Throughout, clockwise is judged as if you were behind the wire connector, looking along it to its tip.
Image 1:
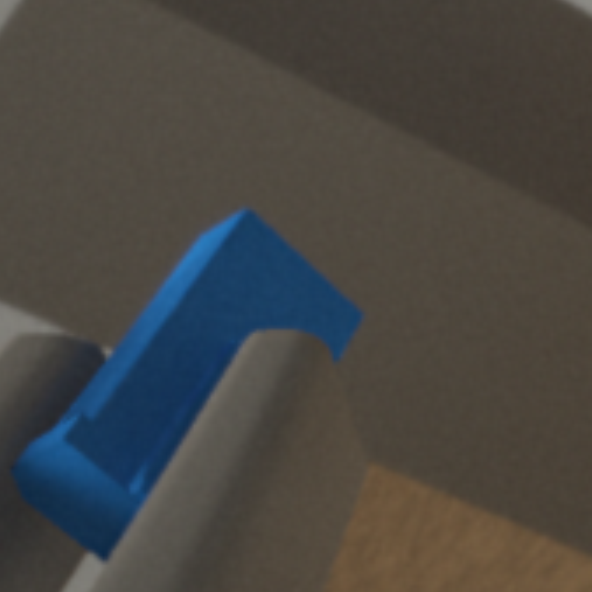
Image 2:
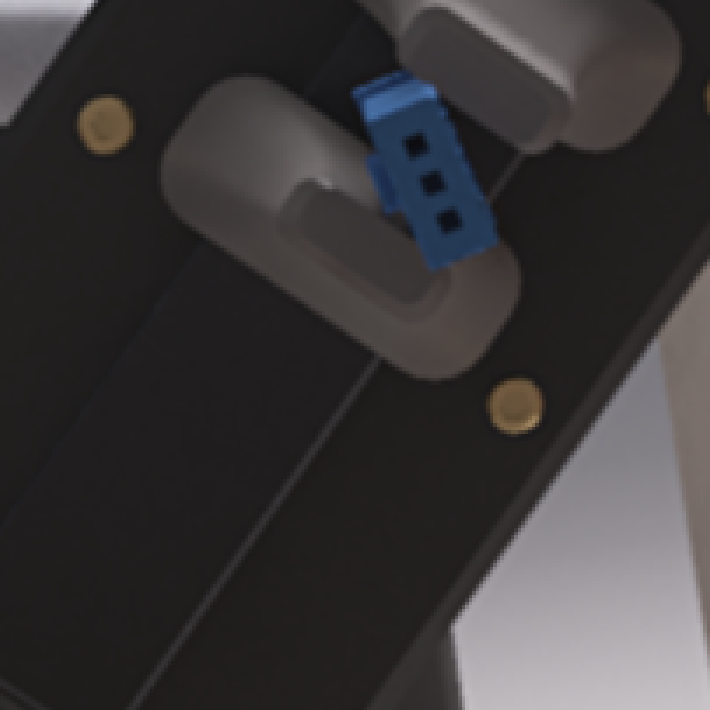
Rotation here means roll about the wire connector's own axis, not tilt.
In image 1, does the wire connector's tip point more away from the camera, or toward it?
Away
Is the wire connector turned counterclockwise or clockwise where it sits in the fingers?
Counterclockwise
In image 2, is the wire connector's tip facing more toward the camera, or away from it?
Toward
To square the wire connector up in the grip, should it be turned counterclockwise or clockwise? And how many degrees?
Clockwise, 32°
